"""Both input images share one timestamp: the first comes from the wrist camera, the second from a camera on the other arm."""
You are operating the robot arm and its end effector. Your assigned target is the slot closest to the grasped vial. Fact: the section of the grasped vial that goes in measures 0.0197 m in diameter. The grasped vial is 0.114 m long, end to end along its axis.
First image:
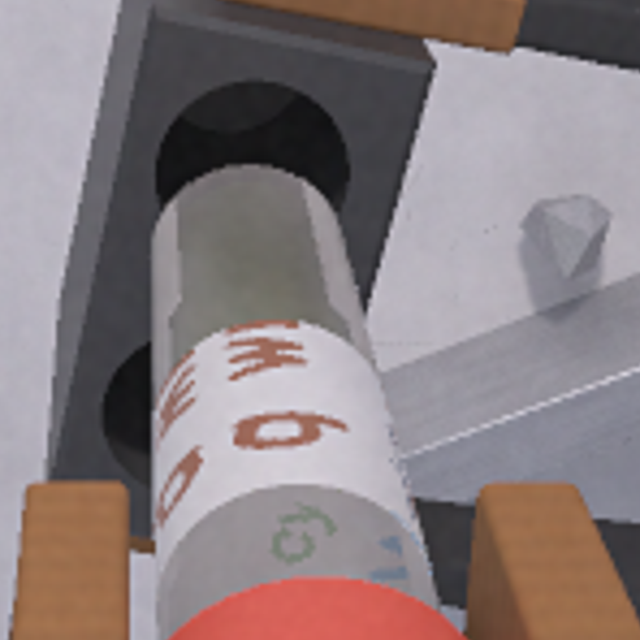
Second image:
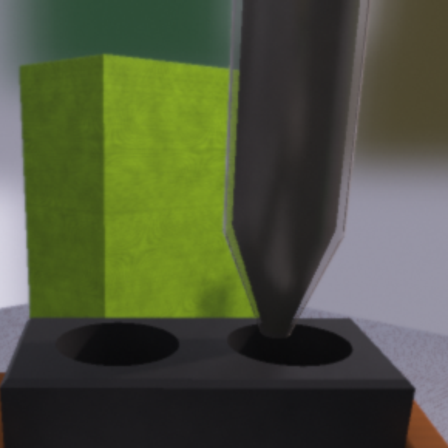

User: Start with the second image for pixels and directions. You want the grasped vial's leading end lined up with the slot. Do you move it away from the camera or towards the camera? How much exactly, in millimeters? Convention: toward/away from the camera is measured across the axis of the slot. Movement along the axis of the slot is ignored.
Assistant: 0.5 mm towards
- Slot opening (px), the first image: (252, 176)
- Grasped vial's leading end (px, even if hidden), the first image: (239, 198)
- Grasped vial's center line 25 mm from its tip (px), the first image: (250, 284)
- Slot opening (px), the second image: (288, 342)
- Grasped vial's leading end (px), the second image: (275, 333)
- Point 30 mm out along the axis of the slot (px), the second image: (306, 164)
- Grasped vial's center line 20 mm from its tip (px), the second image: (284, 218)
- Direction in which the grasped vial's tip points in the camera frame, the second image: [0.00, 0.92, 0.39]
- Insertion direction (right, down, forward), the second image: [-0.01, 0.92, 0.39]
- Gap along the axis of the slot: 1.4 mm
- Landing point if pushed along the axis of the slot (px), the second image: (274, 340)
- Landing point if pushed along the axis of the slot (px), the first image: (238, 193)
